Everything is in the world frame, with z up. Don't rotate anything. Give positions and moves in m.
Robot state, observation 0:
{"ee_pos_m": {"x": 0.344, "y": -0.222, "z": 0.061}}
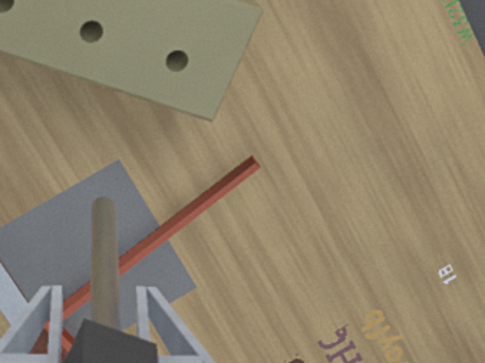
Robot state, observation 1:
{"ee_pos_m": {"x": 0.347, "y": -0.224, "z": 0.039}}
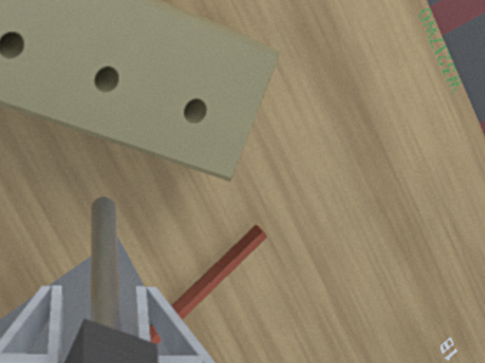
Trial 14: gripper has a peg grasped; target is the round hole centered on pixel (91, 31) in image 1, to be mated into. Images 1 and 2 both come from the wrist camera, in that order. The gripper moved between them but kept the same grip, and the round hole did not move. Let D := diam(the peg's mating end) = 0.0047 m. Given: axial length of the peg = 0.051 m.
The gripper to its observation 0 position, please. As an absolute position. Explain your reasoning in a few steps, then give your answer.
Now at {"x": 0.347, "y": -0.224, "z": 0.039}
Move by {"x": -0.003, "y": 0.002, "z": 0.022}
x: 0.347 - 0.003 = 0.344
y: -0.224 + 0.002 = -0.222
z: 0.039 + 0.022 = 0.061
Answer: {"x": 0.344, "y": -0.222, "z": 0.061}
